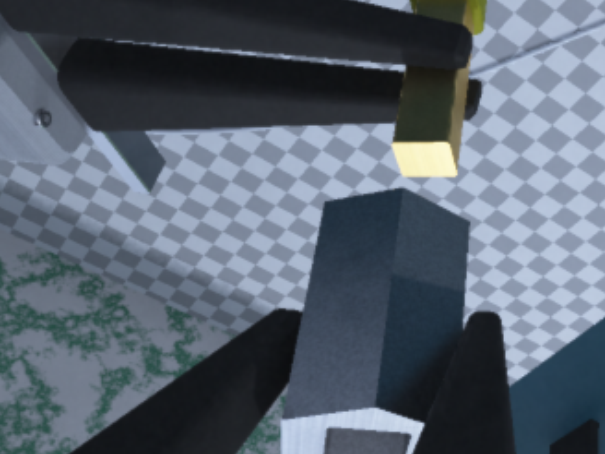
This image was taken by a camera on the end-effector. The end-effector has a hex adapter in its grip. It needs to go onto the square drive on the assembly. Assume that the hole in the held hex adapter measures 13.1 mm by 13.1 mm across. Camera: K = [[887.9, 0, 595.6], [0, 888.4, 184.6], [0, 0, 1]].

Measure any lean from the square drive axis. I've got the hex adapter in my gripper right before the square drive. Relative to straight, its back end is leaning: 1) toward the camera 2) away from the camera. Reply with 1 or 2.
1

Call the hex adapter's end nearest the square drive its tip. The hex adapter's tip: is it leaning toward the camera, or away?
away

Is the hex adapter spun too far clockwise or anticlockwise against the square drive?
clockwise

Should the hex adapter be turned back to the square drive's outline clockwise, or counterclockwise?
counterclockwise

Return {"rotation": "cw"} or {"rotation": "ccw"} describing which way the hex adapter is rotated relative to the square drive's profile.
{"rotation": "cw"}

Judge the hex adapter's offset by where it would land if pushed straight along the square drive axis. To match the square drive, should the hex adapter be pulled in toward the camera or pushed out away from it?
Pushed out

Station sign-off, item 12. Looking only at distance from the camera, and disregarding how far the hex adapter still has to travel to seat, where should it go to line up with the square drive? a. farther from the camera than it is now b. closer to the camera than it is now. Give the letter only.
a

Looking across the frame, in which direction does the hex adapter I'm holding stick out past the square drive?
To the left.

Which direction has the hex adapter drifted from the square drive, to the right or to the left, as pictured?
It has drifted to the left.

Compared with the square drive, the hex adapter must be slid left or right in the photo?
Right
